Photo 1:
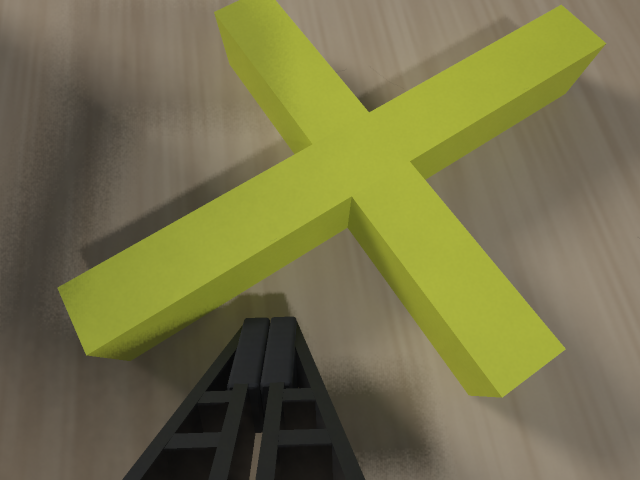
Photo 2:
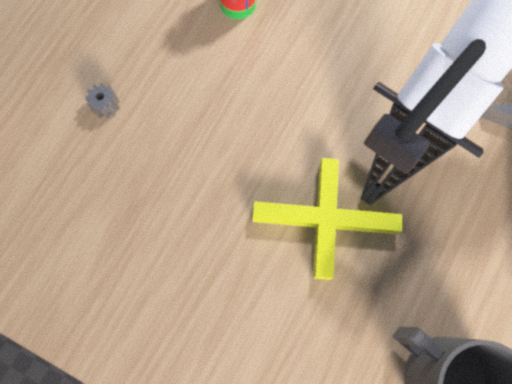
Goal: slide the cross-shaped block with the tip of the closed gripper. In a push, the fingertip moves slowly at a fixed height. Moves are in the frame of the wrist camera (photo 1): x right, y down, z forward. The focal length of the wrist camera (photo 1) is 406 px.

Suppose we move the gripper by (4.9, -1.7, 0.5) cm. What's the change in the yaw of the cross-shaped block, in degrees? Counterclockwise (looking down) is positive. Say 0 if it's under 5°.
20
